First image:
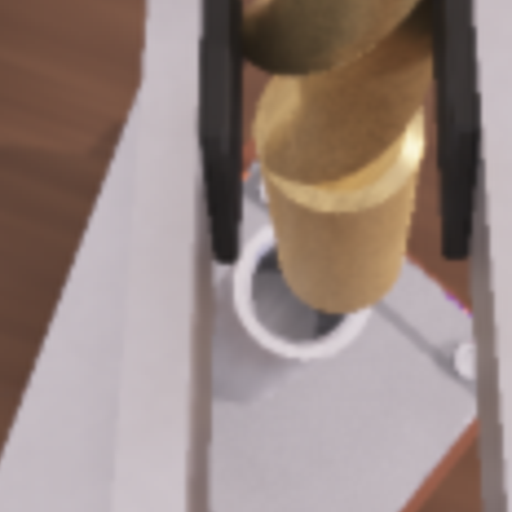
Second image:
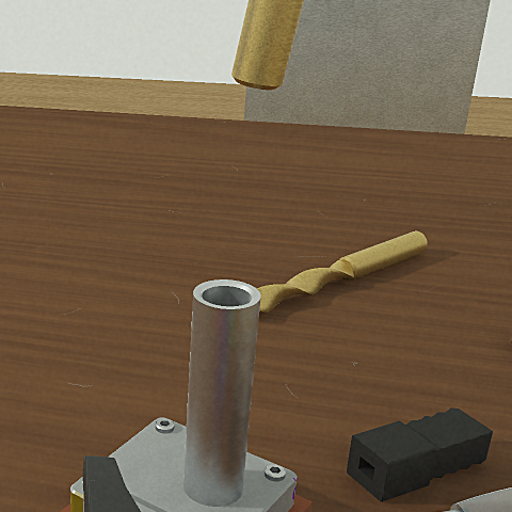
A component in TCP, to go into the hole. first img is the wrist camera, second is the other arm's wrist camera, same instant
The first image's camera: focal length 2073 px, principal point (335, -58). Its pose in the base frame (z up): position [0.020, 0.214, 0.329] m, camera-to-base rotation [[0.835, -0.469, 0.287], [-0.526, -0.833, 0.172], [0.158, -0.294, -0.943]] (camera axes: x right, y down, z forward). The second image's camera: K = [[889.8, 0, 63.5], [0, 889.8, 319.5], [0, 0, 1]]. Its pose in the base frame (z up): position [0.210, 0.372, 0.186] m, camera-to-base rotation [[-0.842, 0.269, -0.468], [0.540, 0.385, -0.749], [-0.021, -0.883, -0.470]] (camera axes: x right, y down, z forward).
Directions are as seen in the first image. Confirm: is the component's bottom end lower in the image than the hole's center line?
Yes

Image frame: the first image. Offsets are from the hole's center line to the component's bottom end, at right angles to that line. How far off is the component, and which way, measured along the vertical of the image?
4.0 mm toward the bottom

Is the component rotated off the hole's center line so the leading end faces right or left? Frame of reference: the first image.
Right
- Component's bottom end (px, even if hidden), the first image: (341, 252)
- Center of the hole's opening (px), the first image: (303, 286)
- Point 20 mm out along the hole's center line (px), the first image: (330, 261)
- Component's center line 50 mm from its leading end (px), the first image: (339, 140)
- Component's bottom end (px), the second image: (255, 84)
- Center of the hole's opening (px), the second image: (226, 293)
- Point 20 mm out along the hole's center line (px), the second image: (232, 219)
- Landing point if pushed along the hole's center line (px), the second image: (239, 286)
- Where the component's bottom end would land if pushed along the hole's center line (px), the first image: (270, 320)

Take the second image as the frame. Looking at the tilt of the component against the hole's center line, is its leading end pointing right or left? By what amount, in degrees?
Left, 9.3°

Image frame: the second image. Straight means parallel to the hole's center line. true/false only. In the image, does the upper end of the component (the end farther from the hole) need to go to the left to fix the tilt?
true
